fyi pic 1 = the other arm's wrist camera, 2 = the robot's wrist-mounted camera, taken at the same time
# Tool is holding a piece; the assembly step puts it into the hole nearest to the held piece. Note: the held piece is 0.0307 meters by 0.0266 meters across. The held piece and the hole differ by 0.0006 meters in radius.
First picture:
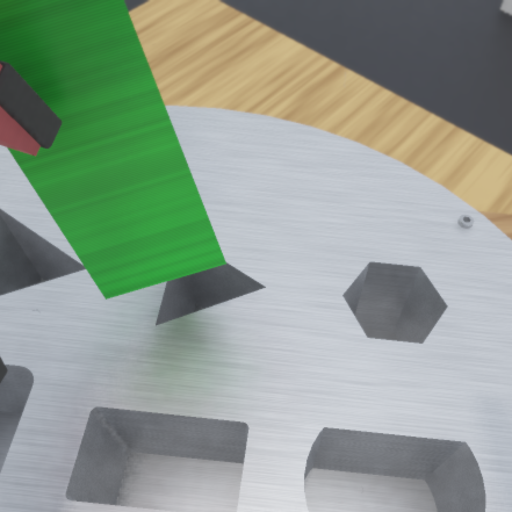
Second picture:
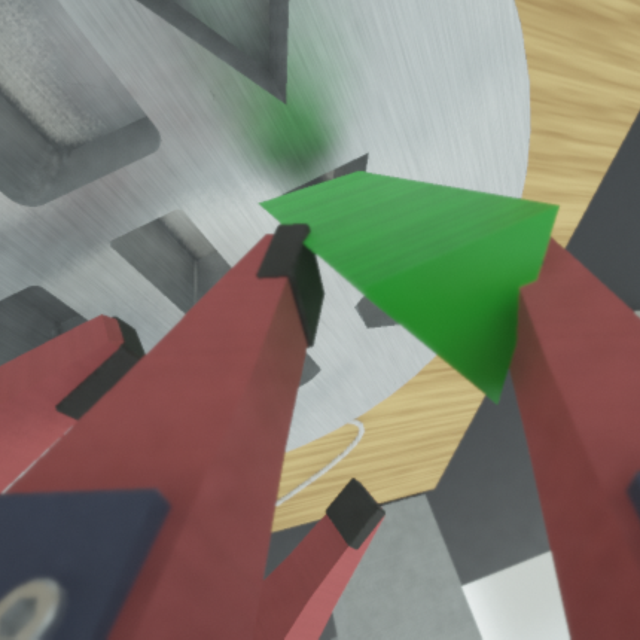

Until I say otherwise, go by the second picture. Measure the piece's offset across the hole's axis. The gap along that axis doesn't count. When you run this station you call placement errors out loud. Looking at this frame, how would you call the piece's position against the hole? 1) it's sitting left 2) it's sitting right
1
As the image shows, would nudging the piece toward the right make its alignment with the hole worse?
No
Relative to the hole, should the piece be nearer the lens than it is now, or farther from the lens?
Farther
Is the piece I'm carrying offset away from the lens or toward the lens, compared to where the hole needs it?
It's offset toward the lens.
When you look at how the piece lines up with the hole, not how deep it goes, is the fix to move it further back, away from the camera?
Yes
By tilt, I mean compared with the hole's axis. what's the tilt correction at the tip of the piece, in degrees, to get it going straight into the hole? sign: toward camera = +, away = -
+17°
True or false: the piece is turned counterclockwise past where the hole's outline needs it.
False
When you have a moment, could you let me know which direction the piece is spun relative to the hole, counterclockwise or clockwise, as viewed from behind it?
Clockwise
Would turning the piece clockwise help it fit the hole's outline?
No.
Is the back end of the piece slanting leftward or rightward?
It slants rightward.
